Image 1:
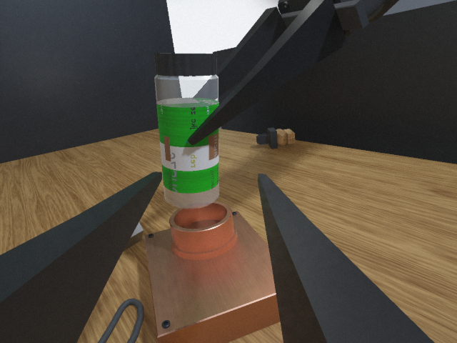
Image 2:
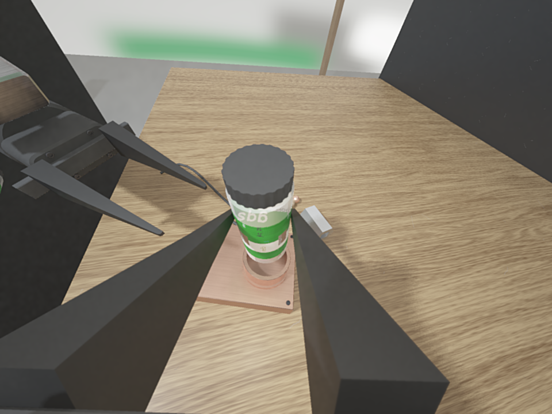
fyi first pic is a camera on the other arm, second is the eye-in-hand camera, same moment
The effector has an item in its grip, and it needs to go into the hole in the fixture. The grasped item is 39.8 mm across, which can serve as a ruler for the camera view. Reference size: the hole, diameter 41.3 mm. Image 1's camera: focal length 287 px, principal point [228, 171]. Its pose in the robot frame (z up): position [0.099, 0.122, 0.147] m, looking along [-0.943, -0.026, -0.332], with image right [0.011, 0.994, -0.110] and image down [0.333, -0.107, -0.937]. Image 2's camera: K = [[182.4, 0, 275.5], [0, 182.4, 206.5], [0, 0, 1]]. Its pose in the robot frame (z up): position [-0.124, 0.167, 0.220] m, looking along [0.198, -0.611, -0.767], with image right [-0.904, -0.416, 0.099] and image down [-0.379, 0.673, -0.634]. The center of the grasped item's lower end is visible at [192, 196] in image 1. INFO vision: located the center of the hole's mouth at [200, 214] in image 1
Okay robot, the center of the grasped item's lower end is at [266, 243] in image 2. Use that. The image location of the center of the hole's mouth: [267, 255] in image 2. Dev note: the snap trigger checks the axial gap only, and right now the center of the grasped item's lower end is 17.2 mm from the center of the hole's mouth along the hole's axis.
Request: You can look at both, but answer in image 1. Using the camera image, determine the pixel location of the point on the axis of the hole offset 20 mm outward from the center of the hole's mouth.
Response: [196, 190]

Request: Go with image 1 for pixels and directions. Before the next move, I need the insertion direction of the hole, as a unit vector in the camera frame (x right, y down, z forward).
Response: [0.11, 0.94, 0.33]

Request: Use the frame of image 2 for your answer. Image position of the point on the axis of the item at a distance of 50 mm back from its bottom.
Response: [263, 215]

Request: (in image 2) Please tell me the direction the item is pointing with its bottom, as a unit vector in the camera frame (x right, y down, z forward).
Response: [0.00, 0.57, 0.82]

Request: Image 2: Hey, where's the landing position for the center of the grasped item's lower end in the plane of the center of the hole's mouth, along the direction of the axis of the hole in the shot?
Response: [265, 251]

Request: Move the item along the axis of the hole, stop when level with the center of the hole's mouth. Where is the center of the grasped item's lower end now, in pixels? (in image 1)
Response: [195, 217]

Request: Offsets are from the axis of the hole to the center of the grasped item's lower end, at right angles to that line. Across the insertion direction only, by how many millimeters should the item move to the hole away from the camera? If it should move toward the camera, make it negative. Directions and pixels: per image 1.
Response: +3.1 mm

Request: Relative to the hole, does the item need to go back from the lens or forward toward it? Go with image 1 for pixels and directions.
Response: Back from the lens, 3.1 mm.

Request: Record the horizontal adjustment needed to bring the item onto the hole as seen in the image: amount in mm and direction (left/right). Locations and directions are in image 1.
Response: 4.1 mm right

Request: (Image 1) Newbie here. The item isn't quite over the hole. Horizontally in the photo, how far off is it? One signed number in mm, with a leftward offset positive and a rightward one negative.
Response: +4.1 mm
